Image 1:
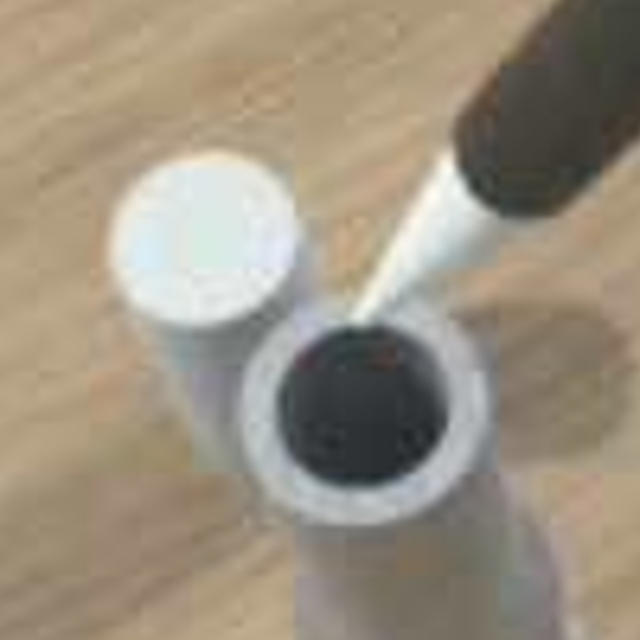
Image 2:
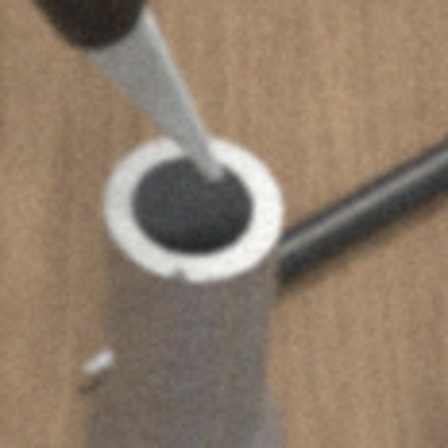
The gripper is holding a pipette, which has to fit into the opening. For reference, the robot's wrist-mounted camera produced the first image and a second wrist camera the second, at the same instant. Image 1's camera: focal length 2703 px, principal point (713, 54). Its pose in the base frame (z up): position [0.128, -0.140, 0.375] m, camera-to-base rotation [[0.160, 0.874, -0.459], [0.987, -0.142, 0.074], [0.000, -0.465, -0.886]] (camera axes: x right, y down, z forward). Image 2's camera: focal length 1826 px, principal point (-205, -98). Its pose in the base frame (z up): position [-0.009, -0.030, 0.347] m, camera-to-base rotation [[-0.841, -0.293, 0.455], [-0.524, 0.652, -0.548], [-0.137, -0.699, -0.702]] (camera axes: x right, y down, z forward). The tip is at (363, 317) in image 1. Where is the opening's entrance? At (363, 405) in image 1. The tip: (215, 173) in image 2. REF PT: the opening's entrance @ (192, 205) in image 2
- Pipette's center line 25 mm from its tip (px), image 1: (442, 234)
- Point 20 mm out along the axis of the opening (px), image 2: (195, 105)
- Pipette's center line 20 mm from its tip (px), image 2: (168, 106)
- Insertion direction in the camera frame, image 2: [0.14, 0.70, 0.70]
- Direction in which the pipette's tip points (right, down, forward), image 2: [0.44, 0.48, 0.76]
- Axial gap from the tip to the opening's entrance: 11 mm
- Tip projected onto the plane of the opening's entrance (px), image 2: (213, 226)
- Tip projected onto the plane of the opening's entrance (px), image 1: (377, 364)
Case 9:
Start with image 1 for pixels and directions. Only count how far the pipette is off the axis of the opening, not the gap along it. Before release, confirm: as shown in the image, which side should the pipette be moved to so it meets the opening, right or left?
Left
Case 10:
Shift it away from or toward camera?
Toward
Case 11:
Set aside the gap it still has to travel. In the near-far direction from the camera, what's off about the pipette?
It's too far from the camera.
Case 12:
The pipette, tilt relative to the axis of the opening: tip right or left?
Left
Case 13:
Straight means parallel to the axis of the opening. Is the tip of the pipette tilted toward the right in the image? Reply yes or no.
no
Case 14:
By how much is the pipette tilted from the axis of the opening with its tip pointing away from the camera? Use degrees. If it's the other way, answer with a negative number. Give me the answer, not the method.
+13
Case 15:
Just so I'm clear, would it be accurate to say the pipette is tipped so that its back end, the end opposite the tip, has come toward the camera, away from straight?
Yes
